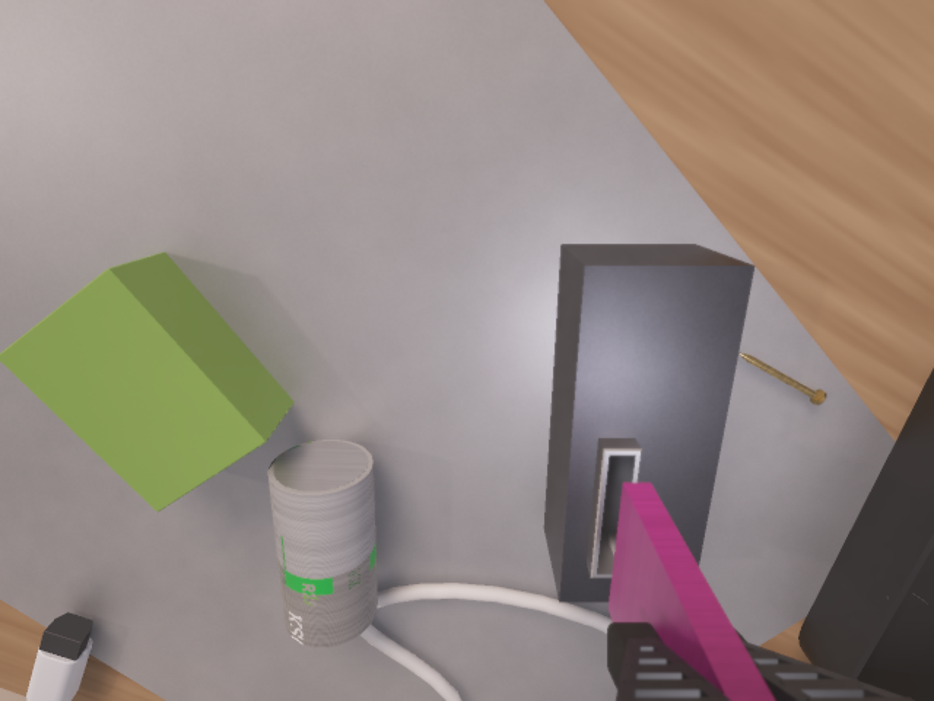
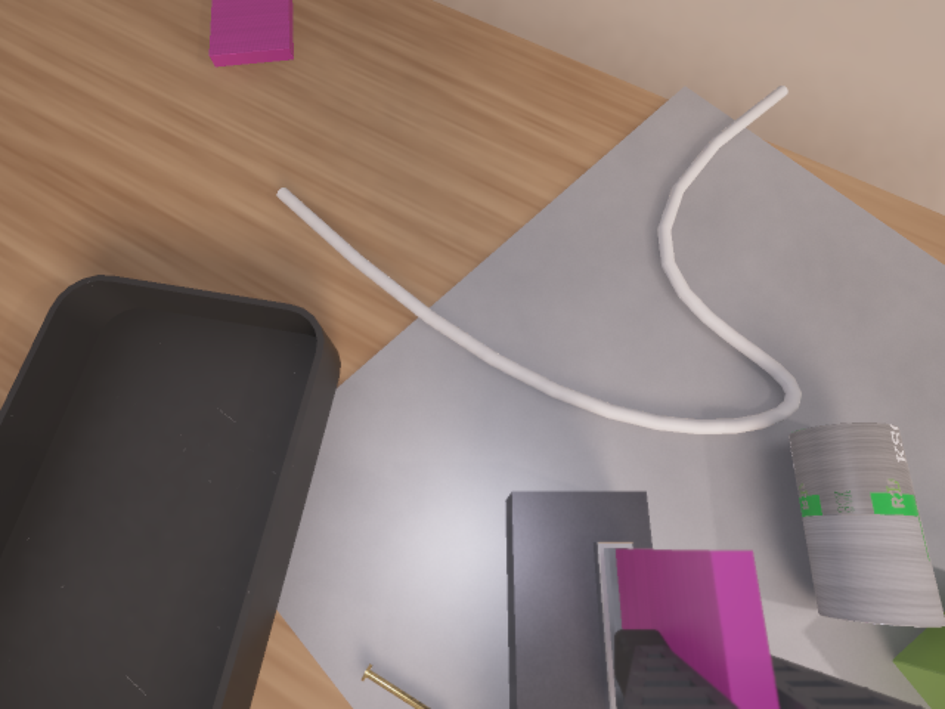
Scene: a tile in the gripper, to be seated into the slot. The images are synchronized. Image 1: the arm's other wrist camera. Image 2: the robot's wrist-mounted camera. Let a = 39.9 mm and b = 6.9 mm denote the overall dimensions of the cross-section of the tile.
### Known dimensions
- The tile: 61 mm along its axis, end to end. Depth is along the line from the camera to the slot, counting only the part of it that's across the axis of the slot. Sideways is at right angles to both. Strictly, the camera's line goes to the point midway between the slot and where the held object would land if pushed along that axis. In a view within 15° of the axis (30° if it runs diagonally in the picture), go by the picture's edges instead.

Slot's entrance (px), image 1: (615, 517)
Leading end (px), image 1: (628, 548)
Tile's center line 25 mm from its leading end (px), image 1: (661, 629)
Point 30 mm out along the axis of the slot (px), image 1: (650, 601)
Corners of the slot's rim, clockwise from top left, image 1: (609, 455), (636, 455), (621, 574), (596, 574)
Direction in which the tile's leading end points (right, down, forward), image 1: [0.00, -0.34, 0.94]
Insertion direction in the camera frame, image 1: [0.00, -0.34, 0.94]
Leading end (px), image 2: (635, 632)
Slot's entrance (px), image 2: (622, 625)
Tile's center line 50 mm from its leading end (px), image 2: (721, 677)
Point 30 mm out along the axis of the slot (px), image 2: (658, 643)
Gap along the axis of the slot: 12.5 mm
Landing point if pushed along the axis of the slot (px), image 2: (622, 625)
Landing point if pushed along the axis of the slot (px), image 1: (615, 517)
